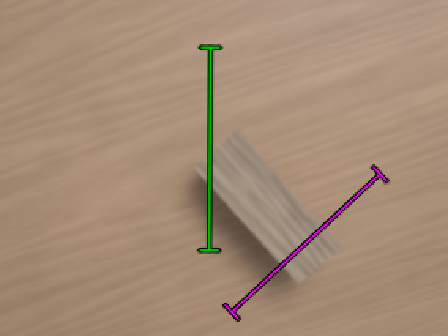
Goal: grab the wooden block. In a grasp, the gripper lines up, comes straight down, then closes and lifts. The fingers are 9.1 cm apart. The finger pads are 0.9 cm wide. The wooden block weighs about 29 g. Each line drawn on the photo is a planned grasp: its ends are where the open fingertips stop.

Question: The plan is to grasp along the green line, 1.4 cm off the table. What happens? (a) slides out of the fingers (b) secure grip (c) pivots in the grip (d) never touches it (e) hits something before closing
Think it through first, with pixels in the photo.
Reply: Open fingertips: [209, 250] and [210, 47]
Way in: clear.
The fingers overlap it by 1.6 cm from their tips.
They meet a corner or a slope.
That's too steep for friction to hold.
Answer: a
